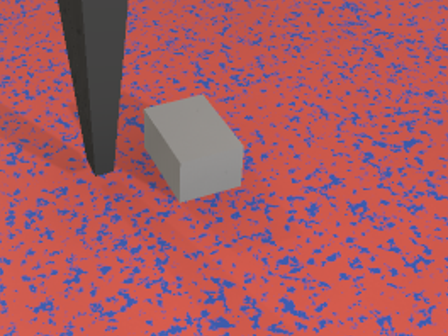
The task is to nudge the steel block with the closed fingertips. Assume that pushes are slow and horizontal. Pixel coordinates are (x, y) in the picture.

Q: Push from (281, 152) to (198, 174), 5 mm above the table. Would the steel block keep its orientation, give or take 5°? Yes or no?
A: No
